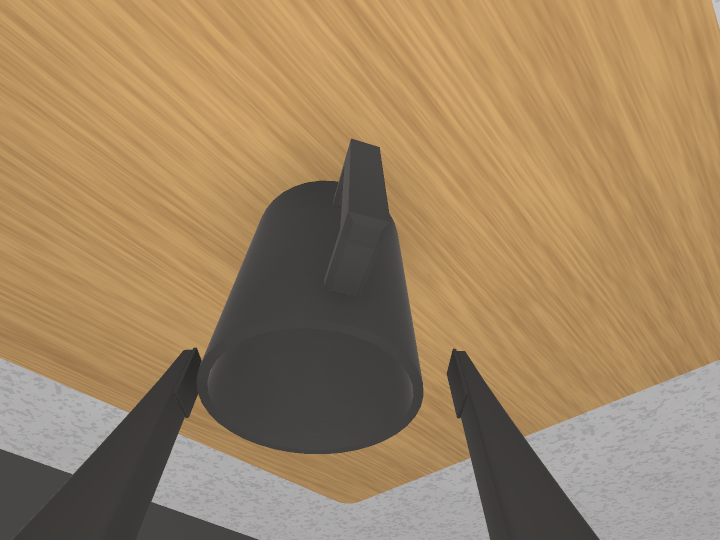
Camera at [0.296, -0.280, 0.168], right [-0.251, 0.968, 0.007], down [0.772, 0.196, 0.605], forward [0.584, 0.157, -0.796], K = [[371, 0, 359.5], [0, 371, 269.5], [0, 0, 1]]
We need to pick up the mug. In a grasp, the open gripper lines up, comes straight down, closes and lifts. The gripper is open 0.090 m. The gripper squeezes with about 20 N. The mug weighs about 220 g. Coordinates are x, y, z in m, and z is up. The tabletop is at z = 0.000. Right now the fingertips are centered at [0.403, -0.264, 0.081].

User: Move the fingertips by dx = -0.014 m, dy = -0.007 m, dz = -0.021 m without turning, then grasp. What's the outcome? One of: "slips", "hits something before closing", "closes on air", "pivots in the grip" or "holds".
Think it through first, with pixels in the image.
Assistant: Open fingertips: [202, 289] and [437, 291]
Their height above the table: 0.059 m
Way in: clear.
The fingers overlap it by 0.035 m from their tips.
Width at the pads: 0.070 m
Once gripped, the pads press on it about 20° from head-on.
Weight: about 220 g
Center of mass: [326, 285], 0.014 m horizontally from the middle of where it's gripped
The pads can hold that.
Answer: holds

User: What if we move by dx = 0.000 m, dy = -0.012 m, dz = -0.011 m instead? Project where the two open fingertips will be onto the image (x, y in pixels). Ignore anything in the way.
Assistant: [180, 331] and [415, 333]

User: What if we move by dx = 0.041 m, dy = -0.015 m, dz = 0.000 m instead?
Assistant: [166, 416] and [379, 416]

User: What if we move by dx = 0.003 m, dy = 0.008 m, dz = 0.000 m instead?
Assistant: [223, 368] and [465, 368]

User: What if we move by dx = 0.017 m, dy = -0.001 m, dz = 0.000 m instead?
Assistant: [198, 387] and [429, 388]

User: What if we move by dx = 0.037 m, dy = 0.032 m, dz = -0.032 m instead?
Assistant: [288, 364] and [466, 365]

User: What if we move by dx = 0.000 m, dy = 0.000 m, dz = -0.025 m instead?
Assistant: [221, 312] and [437, 313]

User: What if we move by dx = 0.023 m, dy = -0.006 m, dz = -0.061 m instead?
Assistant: [228, 293] and [398, 294]

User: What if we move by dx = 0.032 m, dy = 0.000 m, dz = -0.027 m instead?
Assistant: [220, 356] and [412, 357]
